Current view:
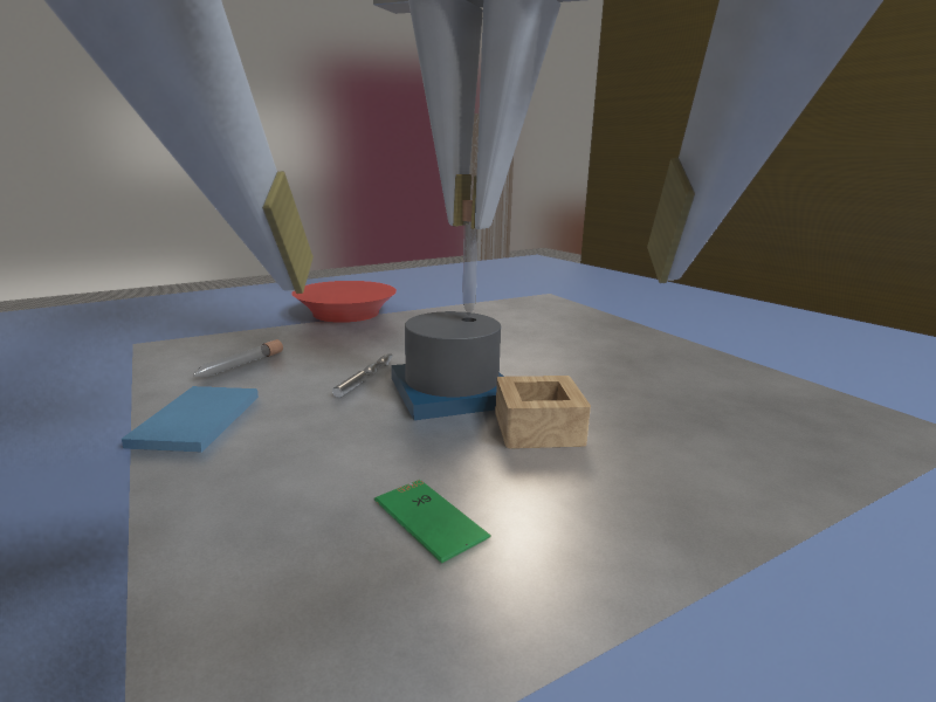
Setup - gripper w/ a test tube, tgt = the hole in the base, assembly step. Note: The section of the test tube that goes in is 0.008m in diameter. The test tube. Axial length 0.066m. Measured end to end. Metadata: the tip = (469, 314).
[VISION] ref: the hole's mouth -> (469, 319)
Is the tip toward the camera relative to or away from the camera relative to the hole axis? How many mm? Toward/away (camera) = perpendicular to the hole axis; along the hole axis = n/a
Can't tell exactly from this view: probably between 4.0 mm toward and 7.0 mm away. I'd look again from closer, or from another side.
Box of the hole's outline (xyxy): [461, 317, 476, 321]
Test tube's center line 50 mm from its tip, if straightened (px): (470, 229)
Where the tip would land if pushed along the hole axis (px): (468, 319)
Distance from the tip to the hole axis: 0.1 mm
